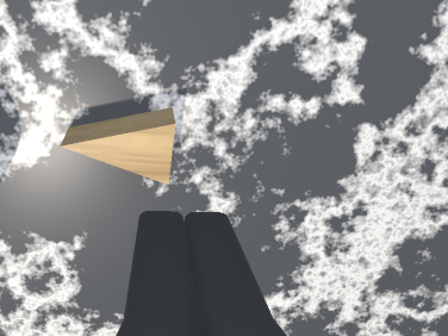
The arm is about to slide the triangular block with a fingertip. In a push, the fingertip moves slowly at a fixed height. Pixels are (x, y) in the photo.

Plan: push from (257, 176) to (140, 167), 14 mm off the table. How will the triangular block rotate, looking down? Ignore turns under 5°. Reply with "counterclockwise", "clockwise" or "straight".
clockwise
